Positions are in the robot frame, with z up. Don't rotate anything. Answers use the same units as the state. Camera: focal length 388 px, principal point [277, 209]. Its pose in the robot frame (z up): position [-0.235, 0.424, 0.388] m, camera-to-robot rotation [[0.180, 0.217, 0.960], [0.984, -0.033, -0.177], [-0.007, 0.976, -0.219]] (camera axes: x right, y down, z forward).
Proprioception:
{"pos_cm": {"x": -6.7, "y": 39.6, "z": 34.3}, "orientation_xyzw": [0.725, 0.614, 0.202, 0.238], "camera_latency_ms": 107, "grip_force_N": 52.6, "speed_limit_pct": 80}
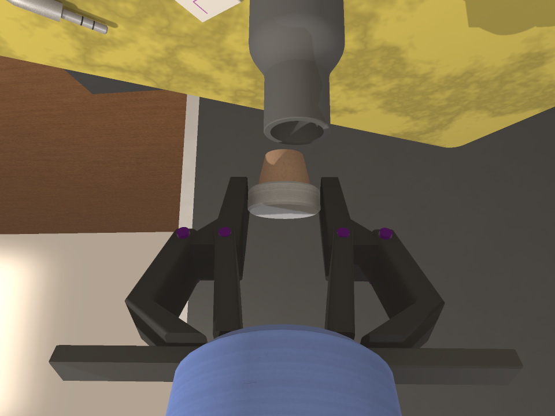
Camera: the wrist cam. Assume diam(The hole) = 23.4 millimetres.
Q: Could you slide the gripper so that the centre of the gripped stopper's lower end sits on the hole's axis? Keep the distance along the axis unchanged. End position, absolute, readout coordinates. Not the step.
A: {"x": -7.6, "y": 40.3, "z": 34.3}
